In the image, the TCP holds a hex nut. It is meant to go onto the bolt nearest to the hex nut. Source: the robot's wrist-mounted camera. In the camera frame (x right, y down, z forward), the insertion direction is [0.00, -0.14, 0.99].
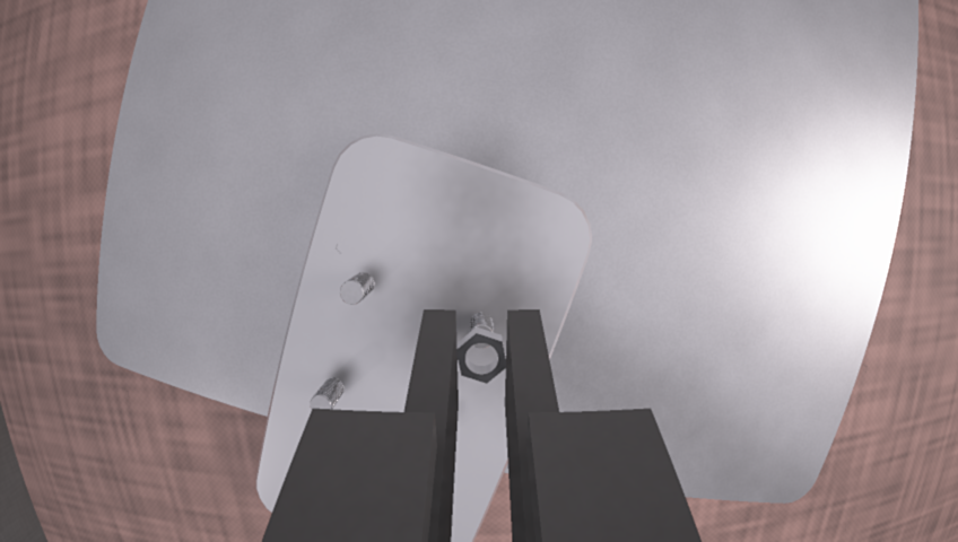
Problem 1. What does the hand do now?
It's lined up and straight, so slide it straight on.

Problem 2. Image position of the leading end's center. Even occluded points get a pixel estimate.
(481, 351)

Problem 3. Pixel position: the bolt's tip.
(481, 337)

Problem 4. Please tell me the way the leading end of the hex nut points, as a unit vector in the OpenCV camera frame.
[0.00, -0.14, 0.99]

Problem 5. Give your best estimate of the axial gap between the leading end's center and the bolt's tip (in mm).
11.0 mm

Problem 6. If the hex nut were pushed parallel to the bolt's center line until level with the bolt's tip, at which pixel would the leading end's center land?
(481, 337)

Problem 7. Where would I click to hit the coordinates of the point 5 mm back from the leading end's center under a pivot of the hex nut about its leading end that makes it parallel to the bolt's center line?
(481, 358)
